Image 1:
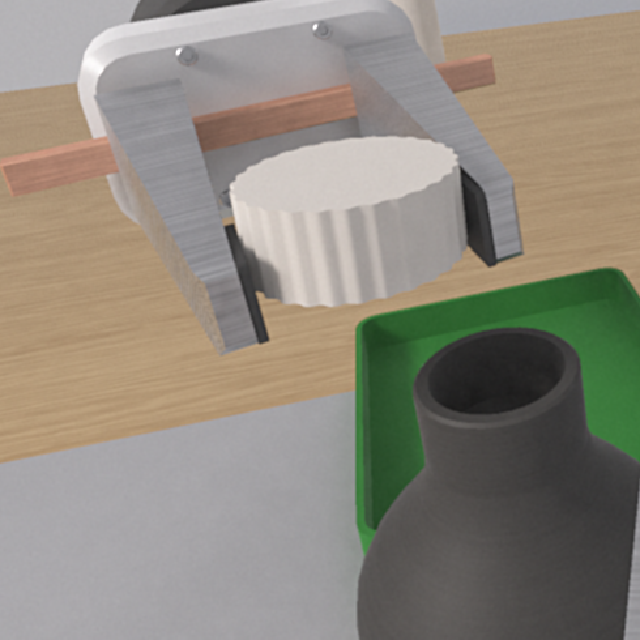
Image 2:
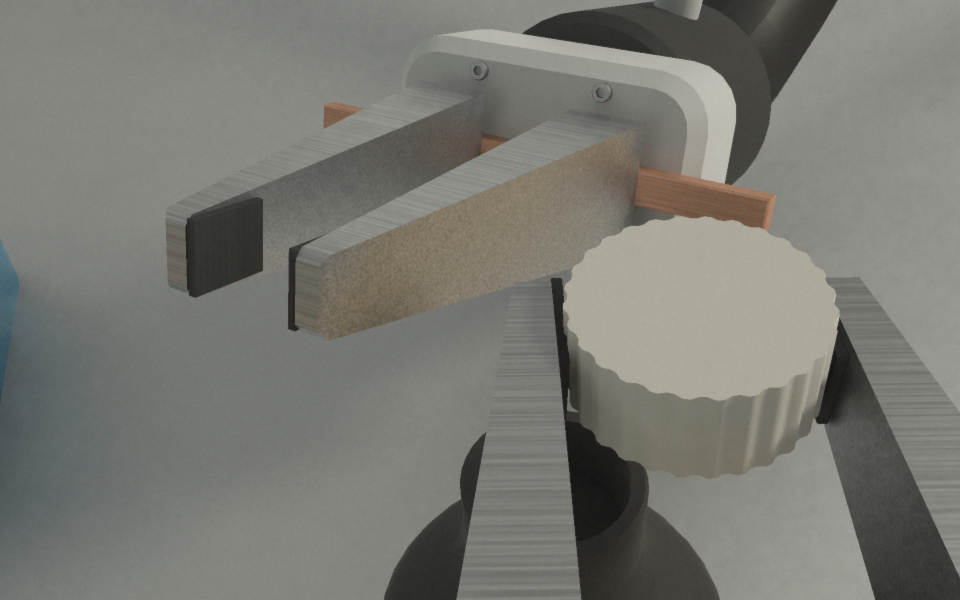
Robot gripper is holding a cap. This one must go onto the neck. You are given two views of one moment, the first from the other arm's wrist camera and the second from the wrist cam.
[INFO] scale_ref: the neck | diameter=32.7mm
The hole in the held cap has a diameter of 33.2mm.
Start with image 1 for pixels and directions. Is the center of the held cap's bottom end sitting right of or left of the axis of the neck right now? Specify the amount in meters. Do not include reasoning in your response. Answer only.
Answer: Left, 0.0204 m

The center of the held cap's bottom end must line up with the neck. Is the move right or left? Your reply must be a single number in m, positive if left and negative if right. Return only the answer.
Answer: -0.0204

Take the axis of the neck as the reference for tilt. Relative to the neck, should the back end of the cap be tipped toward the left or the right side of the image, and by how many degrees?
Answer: Toward the left side, 2 degrees

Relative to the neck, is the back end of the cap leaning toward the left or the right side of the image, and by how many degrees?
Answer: Toward the right side, 2 degrees

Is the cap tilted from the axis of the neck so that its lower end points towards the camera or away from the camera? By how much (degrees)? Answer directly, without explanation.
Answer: Towards, 1°

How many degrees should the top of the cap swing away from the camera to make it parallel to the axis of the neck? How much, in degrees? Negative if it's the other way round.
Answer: -1
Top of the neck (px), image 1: (497, 370)
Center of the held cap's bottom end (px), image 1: (361, 254)
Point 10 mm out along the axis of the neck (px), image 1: (490, 326)
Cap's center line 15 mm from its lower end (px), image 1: (348, 174)
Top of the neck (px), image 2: (553, 478)
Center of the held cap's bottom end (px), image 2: (691, 377)
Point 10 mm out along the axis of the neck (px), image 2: (554, 441)
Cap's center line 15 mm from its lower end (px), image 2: (697, 303)
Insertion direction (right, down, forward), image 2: [0.04, 0.74, 0.67]
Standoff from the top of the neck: 0.0297 m
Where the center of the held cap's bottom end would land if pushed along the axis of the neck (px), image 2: (672, 498)
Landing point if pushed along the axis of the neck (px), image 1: (390, 394)
